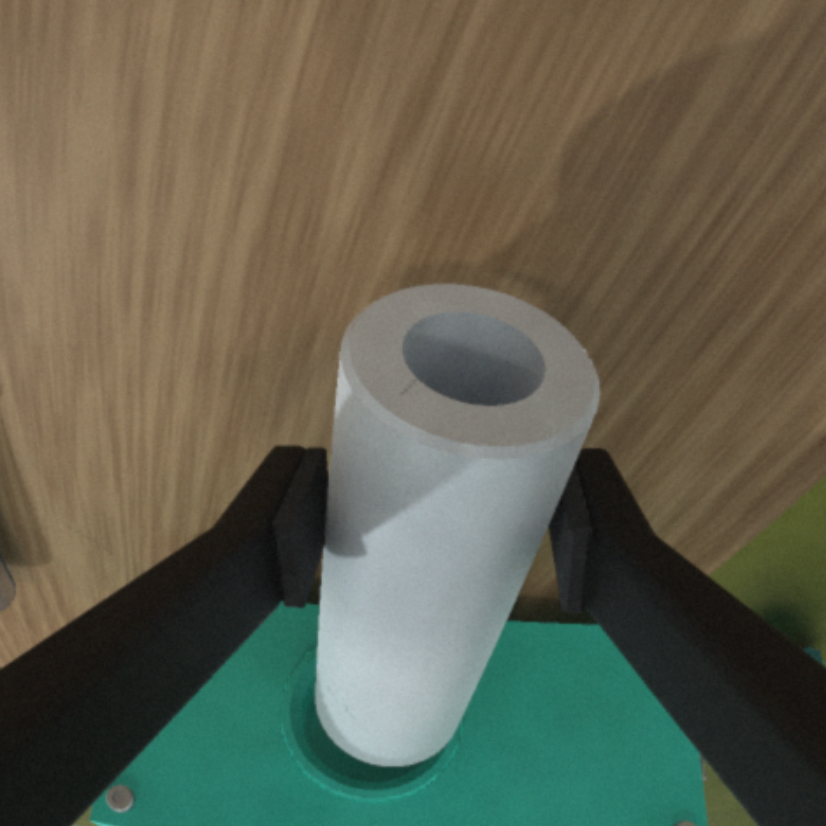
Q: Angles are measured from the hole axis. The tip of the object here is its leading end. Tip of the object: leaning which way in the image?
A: Left

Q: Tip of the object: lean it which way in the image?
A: Right

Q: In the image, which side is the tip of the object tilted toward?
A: Left

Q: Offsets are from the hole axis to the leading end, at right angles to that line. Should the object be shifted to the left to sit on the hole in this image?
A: Yes

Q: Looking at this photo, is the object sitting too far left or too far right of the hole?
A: It's sitting too far right.

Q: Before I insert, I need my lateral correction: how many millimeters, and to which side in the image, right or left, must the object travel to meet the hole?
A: 3 mm, left

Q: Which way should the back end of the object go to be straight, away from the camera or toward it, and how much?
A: Toward the camera, 6.2 degrees.

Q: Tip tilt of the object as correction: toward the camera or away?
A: As correction, the tip should be tilted 6.2° away from the camera.
